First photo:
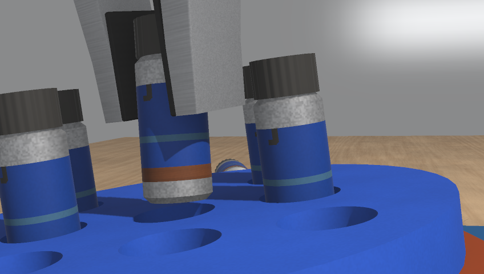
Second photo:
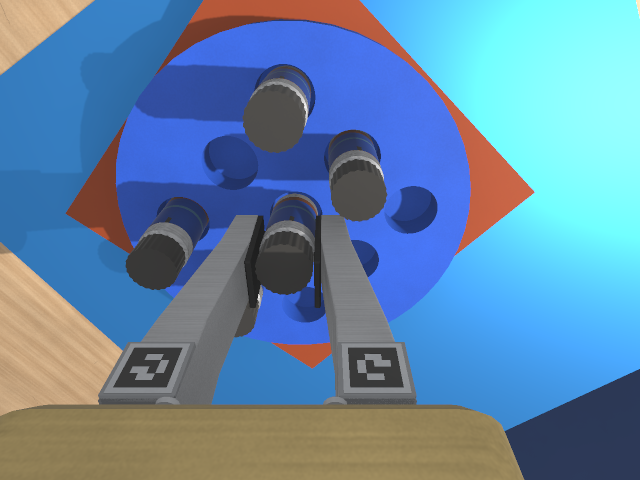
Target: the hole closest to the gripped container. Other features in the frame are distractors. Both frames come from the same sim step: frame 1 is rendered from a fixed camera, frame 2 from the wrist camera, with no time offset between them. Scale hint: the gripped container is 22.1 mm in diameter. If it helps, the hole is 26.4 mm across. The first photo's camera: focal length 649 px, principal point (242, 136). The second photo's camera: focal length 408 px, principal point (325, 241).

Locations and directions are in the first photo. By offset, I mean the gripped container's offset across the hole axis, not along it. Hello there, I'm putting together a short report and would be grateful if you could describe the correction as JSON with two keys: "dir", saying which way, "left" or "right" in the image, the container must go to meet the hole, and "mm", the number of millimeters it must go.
{"dir": "left", "mm": 2.1}
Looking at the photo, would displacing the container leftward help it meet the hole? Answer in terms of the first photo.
Yes
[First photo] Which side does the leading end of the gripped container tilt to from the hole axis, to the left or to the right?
left
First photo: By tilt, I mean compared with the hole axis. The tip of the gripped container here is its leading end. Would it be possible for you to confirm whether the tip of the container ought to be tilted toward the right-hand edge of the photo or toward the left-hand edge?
It ought to be tilted toward the right-hand edge.
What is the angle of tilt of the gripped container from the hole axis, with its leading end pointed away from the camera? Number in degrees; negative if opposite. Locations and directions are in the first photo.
-4
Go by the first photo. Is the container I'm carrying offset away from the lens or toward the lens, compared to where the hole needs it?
It's offset away from the lens.
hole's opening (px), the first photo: (173, 212)
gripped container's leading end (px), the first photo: (178, 200)
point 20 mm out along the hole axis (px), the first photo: (164, 150)
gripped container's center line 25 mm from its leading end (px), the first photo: (173, 122)
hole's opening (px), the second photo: (296, 215)
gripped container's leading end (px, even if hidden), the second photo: (295, 213)
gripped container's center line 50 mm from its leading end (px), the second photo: (286, 260)
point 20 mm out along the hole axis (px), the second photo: (293, 235)
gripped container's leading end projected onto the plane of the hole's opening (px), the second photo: (296, 210)
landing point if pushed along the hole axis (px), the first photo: (180, 210)
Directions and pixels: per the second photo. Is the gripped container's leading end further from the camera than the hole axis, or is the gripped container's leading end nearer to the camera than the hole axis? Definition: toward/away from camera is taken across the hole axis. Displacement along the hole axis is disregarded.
nearer
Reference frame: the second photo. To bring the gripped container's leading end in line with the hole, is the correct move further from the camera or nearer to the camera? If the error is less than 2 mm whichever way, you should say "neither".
further
